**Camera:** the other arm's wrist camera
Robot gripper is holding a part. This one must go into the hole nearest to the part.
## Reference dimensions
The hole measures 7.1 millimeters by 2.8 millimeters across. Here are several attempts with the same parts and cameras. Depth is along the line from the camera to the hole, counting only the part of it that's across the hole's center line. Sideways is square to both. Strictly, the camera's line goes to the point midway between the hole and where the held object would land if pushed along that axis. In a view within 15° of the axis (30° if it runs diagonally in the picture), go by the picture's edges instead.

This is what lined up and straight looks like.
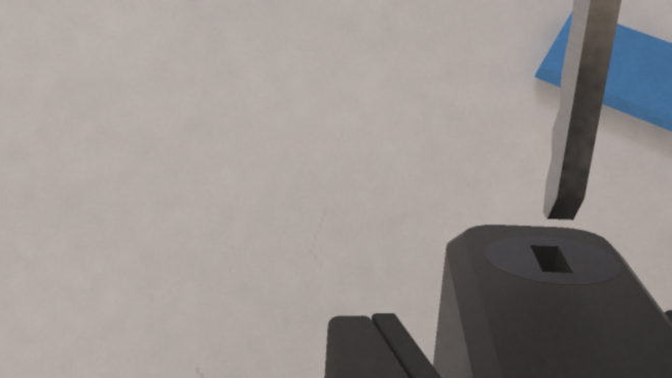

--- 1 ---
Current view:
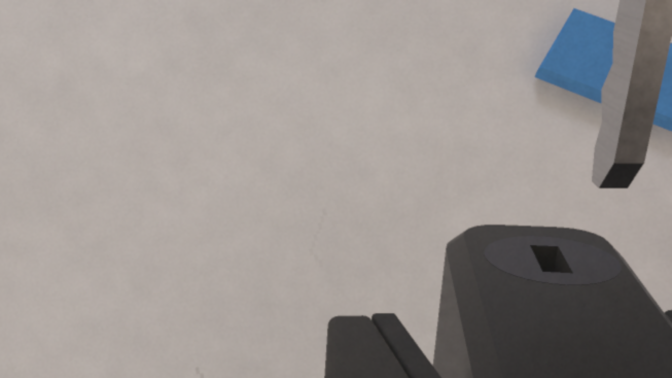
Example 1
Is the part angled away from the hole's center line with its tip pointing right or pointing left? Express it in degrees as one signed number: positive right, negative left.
0
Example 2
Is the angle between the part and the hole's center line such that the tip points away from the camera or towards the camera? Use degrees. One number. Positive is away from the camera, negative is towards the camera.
0
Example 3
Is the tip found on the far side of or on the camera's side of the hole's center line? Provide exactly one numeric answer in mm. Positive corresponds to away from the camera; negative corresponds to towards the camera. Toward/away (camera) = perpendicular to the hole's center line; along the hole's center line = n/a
-3.8

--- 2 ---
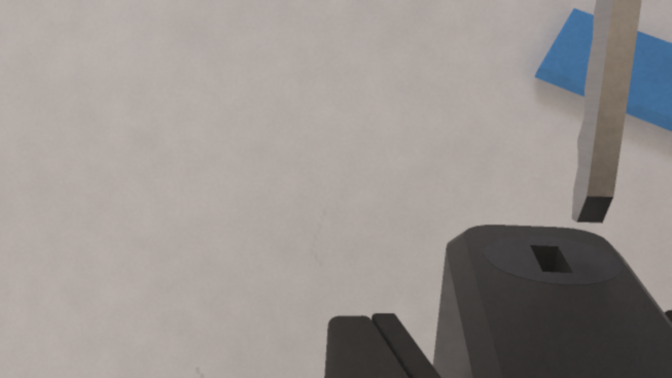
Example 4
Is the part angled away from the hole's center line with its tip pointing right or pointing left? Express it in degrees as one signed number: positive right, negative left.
+3
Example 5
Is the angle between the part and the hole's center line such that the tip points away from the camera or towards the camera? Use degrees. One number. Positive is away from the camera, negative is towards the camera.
-10
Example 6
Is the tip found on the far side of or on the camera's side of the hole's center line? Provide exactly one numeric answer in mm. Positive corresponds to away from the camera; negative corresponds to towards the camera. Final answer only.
+4.0

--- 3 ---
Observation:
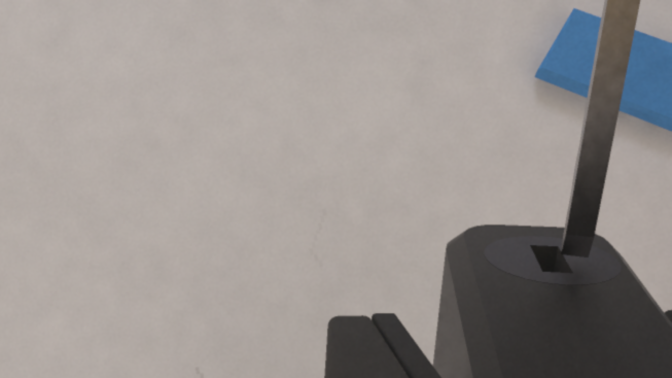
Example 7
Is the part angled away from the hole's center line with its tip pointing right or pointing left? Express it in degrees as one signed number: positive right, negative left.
0
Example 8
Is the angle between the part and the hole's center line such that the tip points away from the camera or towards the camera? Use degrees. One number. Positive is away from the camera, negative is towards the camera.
0
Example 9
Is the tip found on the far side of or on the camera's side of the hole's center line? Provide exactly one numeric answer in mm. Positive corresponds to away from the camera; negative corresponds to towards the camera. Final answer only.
-0.7

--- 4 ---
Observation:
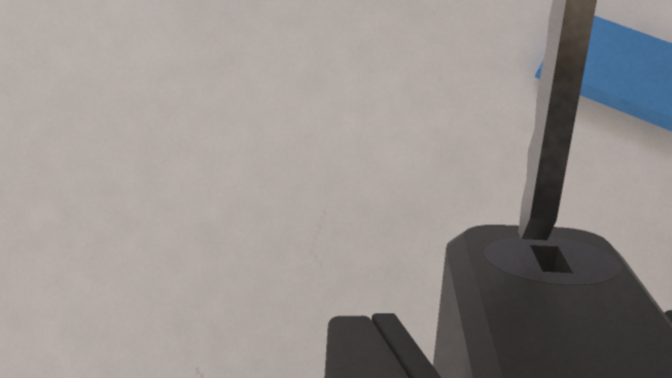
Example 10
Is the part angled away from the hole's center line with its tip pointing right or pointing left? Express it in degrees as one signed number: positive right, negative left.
0
